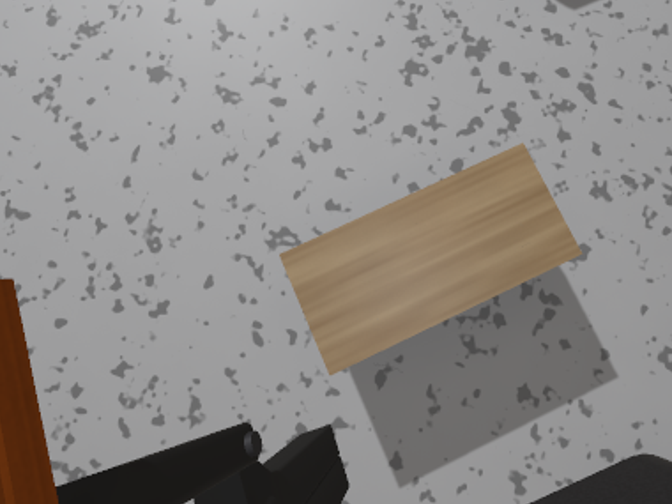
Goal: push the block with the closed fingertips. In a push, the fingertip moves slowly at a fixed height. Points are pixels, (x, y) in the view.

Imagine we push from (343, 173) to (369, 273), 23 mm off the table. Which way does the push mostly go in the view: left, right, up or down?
down

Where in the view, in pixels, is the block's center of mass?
(426, 258)

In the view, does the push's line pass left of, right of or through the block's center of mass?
Left of it

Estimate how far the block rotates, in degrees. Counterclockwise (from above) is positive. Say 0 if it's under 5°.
27
